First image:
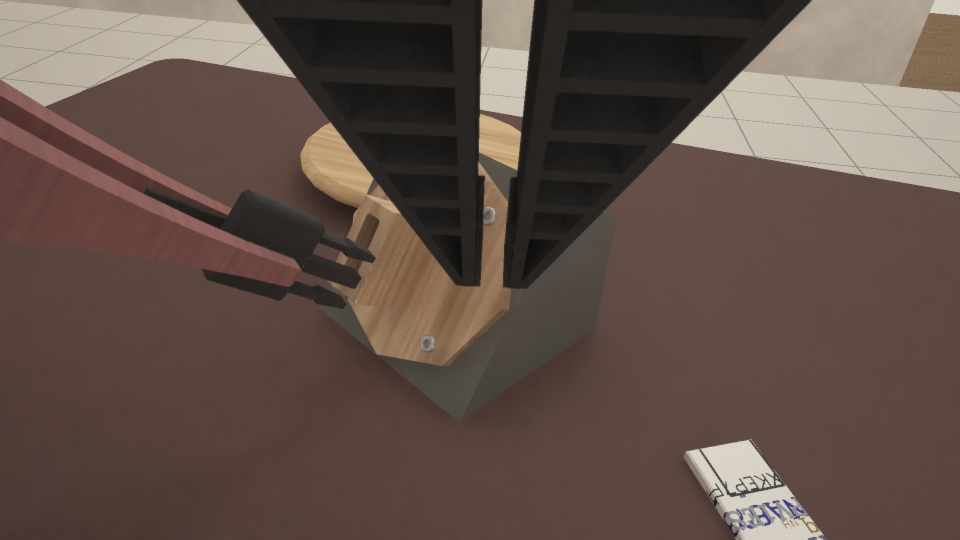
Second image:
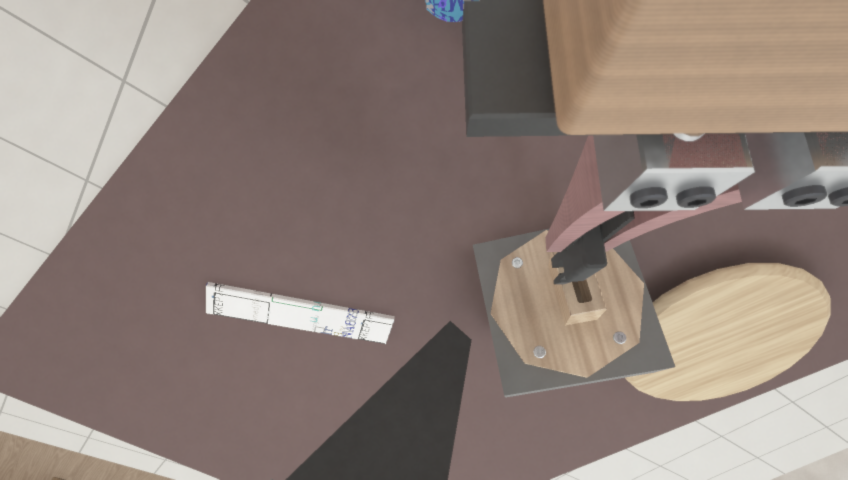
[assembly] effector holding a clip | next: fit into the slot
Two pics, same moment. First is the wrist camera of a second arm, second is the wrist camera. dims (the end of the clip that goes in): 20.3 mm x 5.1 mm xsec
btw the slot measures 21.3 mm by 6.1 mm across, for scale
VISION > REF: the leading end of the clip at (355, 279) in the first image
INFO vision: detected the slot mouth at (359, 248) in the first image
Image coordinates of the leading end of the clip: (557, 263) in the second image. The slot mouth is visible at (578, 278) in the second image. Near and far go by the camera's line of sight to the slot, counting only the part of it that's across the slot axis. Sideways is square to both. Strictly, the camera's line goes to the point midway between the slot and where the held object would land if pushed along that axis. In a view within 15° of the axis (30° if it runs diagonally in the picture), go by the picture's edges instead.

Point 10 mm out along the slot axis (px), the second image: (581, 271)
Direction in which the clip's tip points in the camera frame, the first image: [0.63, 0.28, 0.72]

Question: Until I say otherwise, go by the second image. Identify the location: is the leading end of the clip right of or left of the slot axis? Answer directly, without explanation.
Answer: Left

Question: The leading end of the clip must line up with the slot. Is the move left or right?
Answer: Right

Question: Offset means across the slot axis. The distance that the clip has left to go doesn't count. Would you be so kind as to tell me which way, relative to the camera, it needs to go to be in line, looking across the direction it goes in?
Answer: Toward the camera

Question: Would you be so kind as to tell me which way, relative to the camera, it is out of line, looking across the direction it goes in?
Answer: Away from the camera
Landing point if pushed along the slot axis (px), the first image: (365, 280)
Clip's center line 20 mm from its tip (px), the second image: (571, 250)

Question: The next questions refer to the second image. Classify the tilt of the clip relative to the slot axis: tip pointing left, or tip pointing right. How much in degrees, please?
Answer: 11° left

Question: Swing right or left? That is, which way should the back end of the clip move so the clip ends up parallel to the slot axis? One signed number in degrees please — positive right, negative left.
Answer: -11
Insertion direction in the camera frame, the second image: [0.19, 0.35, 0.92]
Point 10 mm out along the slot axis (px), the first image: (335, 243)
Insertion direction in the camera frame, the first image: [0.57, 0.13, 0.81]
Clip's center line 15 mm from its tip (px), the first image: (313, 264)
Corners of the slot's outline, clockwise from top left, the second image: (564, 256), (578, 253), (593, 300), (578, 303)

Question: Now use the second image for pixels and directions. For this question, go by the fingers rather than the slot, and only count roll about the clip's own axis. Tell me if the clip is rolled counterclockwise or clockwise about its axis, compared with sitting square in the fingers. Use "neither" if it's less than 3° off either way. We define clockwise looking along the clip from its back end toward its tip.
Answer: neither
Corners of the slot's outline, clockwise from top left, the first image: (367, 212), (380, 220), (351, 284), (339, 275)
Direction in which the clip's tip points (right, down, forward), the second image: [0.02, 0.30, 0.95]

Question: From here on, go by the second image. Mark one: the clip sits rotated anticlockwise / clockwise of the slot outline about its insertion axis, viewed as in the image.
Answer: clockwise
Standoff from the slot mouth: 4 mm
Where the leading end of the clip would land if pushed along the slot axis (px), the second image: (556, 266)

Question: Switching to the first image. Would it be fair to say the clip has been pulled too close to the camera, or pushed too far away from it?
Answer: pulled

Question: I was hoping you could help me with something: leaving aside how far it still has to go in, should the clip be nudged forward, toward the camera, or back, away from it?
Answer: back

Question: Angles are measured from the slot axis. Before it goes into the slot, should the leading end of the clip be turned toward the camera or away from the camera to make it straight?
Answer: away

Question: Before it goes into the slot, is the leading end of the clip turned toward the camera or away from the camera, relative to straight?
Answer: toward

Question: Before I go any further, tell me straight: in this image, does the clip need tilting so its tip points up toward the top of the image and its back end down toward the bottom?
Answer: Yes

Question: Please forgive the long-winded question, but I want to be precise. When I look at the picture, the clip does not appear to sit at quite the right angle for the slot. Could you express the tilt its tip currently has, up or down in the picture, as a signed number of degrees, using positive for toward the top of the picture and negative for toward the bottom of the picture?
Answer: -8°
